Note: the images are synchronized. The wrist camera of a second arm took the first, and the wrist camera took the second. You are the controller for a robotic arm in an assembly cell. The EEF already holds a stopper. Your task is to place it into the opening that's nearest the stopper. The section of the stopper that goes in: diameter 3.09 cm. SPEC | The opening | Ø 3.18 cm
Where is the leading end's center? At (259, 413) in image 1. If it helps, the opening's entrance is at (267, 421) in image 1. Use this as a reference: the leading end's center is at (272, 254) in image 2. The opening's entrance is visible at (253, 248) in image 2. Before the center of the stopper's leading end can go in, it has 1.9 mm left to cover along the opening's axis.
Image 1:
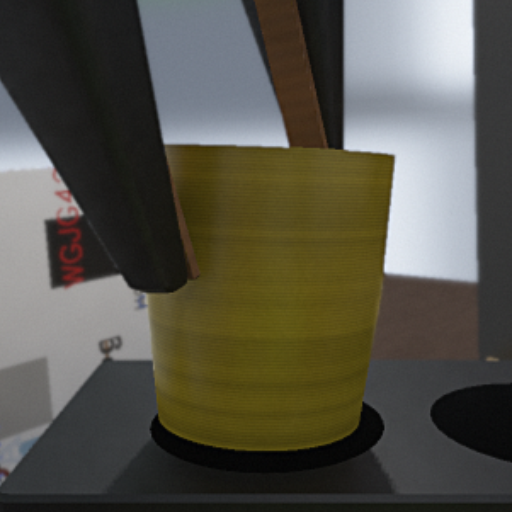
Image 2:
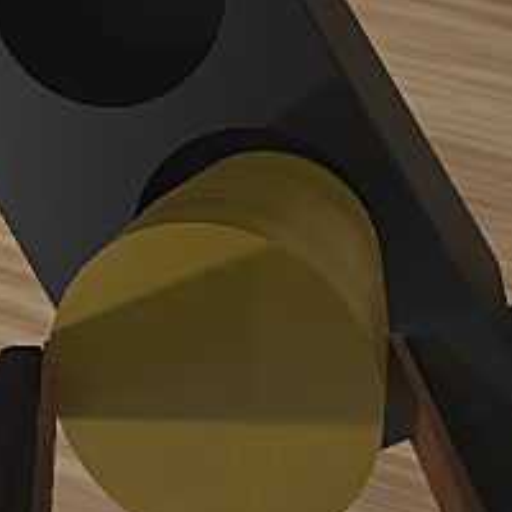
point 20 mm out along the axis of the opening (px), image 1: (267, 277)
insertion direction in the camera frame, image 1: [0.00, 0.99, 0.13]
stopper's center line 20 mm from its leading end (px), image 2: (239, 322)
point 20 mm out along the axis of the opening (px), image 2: (229, 317)
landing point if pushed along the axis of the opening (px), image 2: (274, 248)
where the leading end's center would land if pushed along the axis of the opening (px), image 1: (259, 427)
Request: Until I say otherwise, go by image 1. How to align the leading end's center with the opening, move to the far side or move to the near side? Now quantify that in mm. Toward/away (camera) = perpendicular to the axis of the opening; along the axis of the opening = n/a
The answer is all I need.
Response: 2 mm to the far side
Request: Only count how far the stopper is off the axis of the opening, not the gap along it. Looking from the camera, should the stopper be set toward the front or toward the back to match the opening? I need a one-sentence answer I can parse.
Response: It should be set toward the back.
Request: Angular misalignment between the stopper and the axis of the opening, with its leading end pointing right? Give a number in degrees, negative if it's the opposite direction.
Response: -2
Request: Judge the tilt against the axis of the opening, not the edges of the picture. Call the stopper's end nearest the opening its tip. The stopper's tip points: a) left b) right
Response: a
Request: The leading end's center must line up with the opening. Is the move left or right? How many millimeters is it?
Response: 1 mm right
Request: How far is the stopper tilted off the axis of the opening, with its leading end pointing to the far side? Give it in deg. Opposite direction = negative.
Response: -3
